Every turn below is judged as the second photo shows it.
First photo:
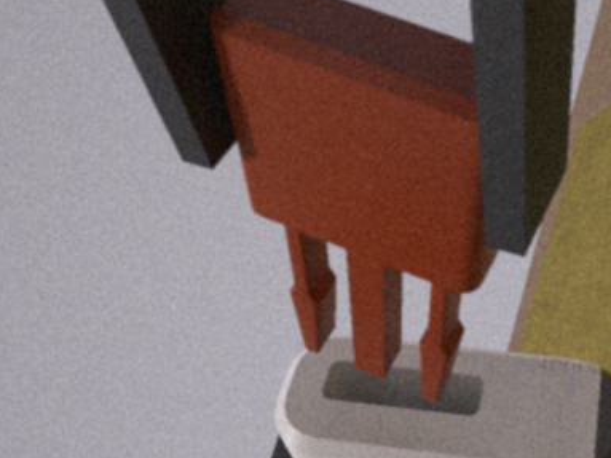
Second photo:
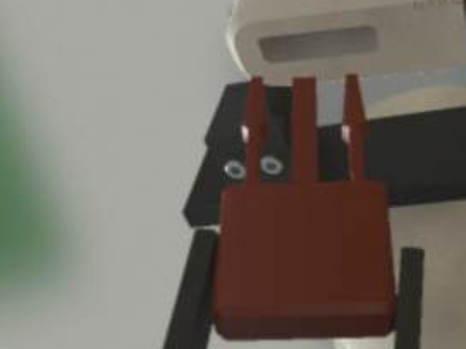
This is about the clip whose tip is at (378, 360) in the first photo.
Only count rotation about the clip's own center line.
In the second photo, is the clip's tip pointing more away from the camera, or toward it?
away
